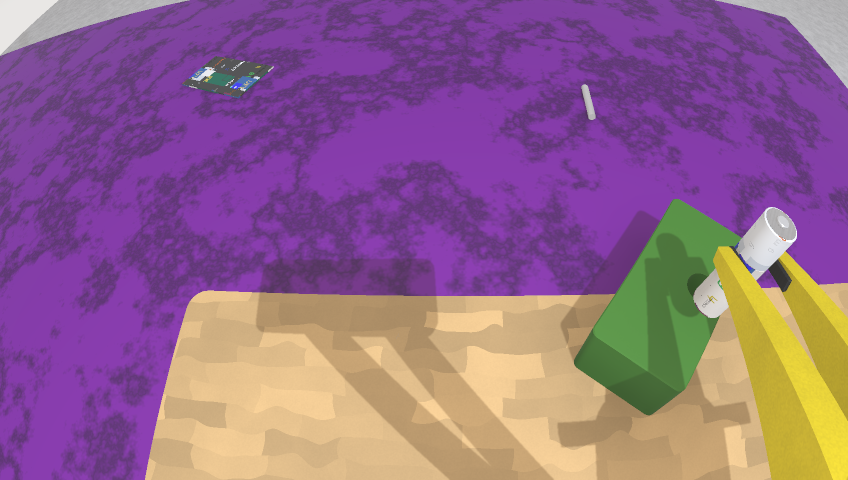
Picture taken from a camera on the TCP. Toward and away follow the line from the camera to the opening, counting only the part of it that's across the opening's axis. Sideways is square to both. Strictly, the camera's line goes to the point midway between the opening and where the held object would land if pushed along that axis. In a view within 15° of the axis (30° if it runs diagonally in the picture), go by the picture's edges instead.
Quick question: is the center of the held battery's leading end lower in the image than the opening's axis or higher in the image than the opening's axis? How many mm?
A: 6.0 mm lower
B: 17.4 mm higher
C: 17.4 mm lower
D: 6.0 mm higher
A
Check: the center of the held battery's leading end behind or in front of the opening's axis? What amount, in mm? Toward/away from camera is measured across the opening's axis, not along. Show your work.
Bottom at (707, 302), opening at (701, 287)
Gap along the axis ≈ 13.6 mm
Pushed straight in, it lands at (693, 318)
Its miss has a component of 28.1 px toward the viewer
Scale that way ≈ 1.79 px/mm
Offset = 28.1 / 1.79 = 15.7 mm
So: In front, 15.7 mm
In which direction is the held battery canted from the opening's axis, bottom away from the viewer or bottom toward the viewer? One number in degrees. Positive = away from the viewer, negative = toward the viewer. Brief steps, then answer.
Bottom at (707, 302)
50 mm back along its center line: (781, 223)
If it were straight, that would be at (770, 223)
The difference has a component of 8.5 px away from the viewer
At about 1.85 px/mm, that's 8.5 / 1.85 = 4.6 mm
Its upper end leans asin(4.6 / 50) = 5° that way, so its bottom points toward the viewer
So: -5
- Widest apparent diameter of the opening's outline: 33 px
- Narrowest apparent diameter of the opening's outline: 25 px
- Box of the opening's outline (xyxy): [687, 273, 716, 302]
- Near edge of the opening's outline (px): (693, 297)
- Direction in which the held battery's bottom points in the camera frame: [-0.06, 0.59, 0.80]
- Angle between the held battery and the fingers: 75°
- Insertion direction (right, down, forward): [0.05, 0.59, 0.81]
